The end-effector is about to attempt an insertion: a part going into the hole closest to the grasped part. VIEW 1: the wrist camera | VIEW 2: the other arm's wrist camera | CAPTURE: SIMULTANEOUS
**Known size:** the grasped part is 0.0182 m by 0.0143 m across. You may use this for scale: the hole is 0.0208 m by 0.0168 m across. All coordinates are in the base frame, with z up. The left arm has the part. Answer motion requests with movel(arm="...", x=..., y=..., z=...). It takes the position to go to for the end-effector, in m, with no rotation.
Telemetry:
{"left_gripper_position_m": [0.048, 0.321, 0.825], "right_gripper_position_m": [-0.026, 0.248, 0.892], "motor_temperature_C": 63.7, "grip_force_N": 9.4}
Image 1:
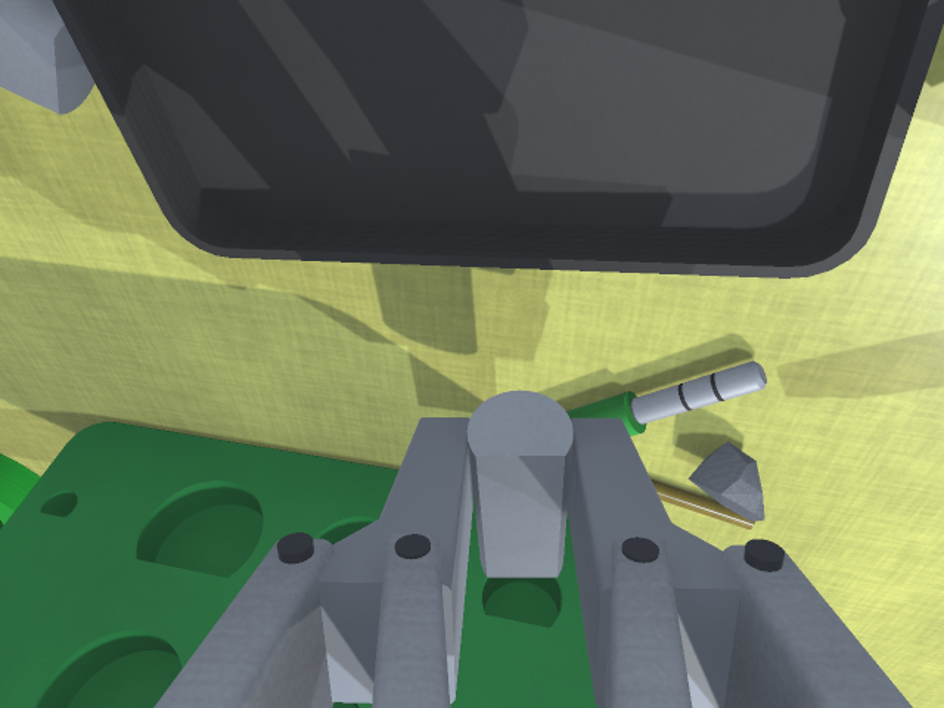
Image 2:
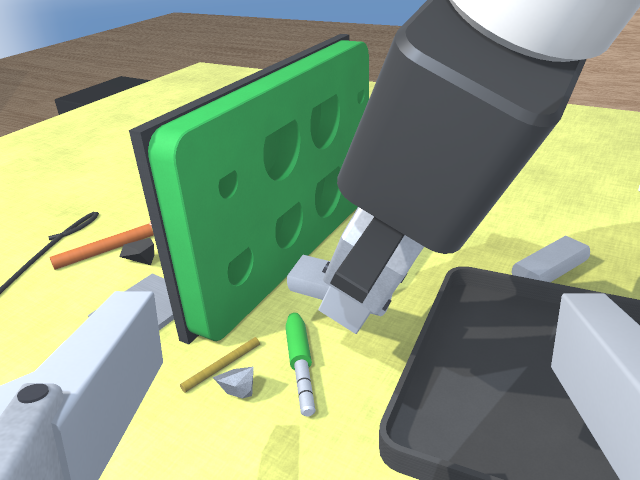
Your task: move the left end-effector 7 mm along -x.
movel(arm="left", x=0.041, y=0.321, z=0.825)
